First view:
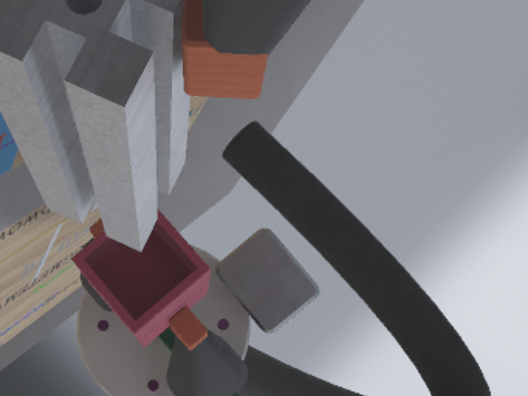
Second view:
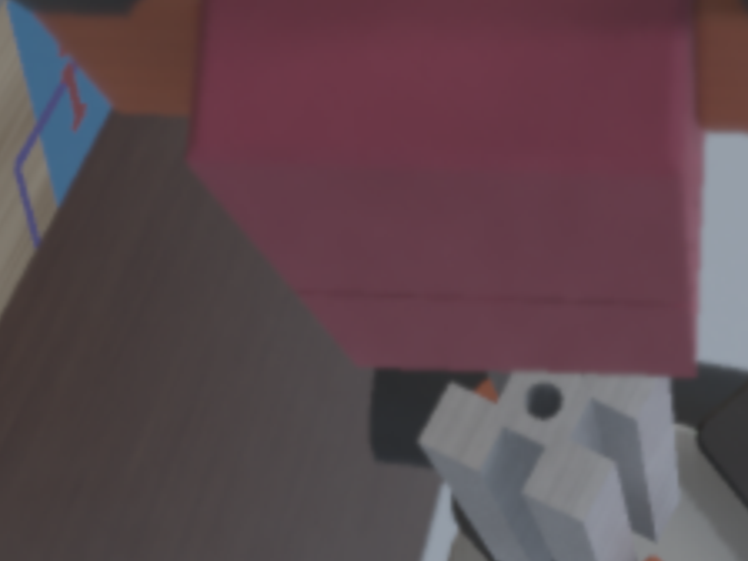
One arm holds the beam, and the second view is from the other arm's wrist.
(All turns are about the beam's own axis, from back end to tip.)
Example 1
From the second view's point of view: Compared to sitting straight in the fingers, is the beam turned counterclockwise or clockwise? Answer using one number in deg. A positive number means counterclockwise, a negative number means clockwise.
22
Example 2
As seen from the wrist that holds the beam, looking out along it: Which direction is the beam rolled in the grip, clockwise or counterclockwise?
Clockwise
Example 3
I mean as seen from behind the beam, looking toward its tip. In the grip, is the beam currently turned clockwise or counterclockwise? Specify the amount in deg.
Clockwise, 22°
